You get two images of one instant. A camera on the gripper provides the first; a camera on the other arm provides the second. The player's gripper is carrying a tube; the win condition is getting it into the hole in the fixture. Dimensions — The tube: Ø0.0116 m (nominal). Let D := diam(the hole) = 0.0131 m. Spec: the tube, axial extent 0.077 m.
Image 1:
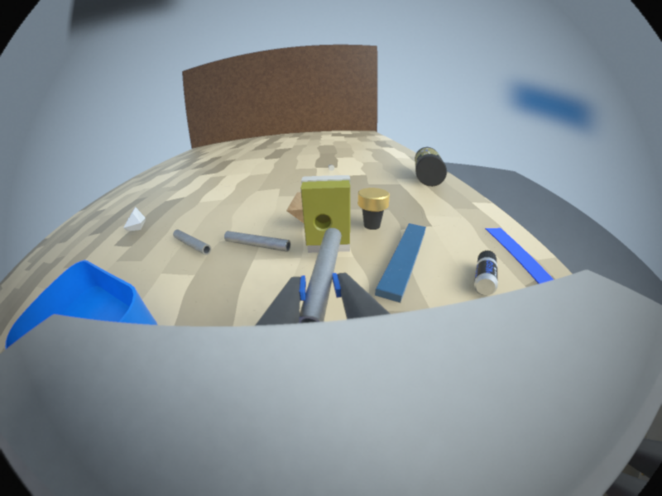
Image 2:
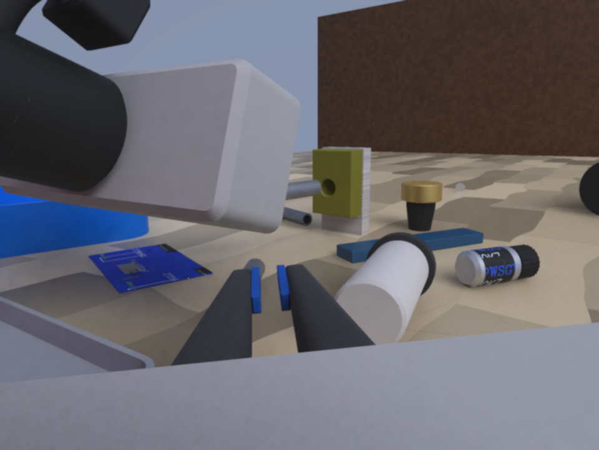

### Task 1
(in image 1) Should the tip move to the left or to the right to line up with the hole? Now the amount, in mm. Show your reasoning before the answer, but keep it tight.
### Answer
Tip at (332, 235), hole at (322, 222)
Gap along the axis ≈ 27.7 mm
Pushed straight in, it lands at (332, 217)
Its miss has a component of 9.6 px to the right
Scale that way ≈ 1.26 px/mm
Offset = 9.6 / 1.26 = 7.6 mm
Answer: left, 7.6 mm

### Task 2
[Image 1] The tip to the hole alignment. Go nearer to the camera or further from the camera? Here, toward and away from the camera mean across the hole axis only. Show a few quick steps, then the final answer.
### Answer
Image 1: tip at (332, 235), hole at (322, 222)
Image 2: tip at (315, 187), hole at (327, 187)
Let g be the gap along the axis, d the offset away from image 1's camera, and s the offset to the right in image 1
s ≈ 7.6 mm
In image 1 it looks 8.5 mm out along the axis: 0.45 g + 0.89 d - 0.04 s = 8.5
In image 2 it looks -1.9 mm across the axis (down is positive): 0.96 d + 0.29 s = -1.9
Solving: g = 28.0 mm, d = -4.3 mm
Answer: further

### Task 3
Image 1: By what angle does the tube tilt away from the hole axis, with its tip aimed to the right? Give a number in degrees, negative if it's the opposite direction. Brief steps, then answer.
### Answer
Tip at (332, 235)
50 mm back along its center line: (320, 283)
If it were straight, that would be at (333, 283)
The difference has a component of 13.7 px to the left
At about 1.93 px/mm, that's 13.7 / 1.93 = 7.1 mm
Its tail end leans asin(7.1 / 50) = 8° that way, so its tip points to the right
Answer: 8
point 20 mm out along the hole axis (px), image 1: (322, 234)
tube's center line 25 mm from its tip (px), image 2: (290, 191)
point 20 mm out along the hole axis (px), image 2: (312, 190)
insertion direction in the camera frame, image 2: [0.61, -0.18, 0.77]
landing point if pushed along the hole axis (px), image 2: (335, 183)

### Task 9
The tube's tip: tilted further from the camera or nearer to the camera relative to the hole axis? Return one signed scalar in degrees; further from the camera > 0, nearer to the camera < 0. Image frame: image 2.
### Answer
-8

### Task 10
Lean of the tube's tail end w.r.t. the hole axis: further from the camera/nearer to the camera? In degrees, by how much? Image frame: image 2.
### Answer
further, 8°

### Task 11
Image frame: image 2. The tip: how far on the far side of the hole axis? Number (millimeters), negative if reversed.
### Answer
-8.4

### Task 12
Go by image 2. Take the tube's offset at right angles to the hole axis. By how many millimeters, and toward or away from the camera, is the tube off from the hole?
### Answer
8.4 mm toward the camera.
